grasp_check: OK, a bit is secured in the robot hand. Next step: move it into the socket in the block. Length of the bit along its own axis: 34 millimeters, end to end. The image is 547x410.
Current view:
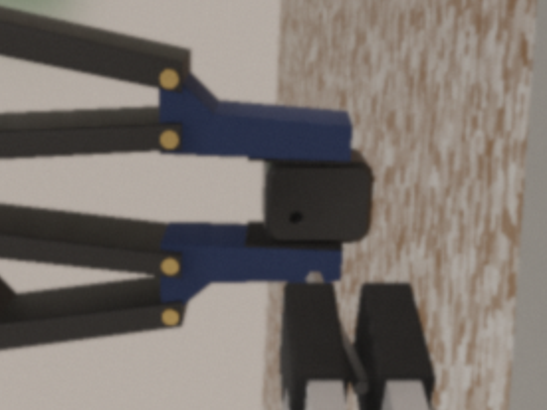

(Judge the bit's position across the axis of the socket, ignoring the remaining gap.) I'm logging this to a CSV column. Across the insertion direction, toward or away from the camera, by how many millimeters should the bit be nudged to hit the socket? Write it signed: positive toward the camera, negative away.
-11.0
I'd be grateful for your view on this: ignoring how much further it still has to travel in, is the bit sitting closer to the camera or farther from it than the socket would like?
closer
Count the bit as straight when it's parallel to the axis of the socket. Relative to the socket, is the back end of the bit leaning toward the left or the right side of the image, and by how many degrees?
Toward the right side, 5 degrees
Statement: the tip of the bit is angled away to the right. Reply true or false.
false
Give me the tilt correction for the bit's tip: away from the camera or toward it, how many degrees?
Away from the camera, 11°
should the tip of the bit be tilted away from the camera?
yes
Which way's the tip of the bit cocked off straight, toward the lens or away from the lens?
Toward
